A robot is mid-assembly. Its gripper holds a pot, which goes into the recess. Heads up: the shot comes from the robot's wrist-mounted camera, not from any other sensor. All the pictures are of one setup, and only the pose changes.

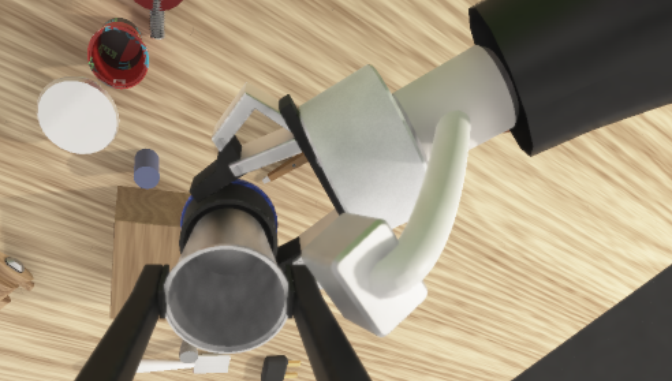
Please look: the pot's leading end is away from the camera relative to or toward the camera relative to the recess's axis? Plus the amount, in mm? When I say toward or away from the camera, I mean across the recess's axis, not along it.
Toward, 2.6 mm
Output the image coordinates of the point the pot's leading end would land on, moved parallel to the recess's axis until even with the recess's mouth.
(228, 241)

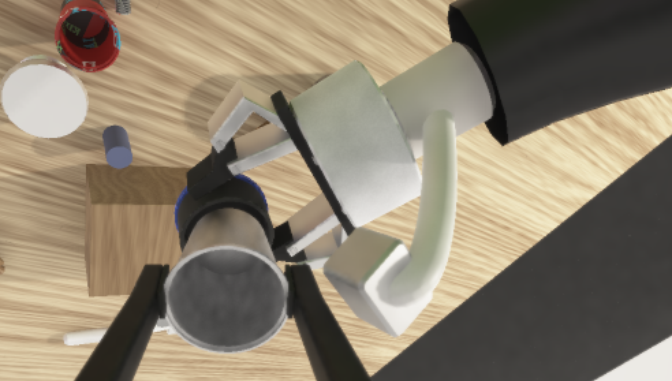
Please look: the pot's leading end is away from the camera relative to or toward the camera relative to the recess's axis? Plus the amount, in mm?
Toward, 6.6 mm
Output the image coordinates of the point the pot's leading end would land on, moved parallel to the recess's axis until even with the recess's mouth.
(225, 229)
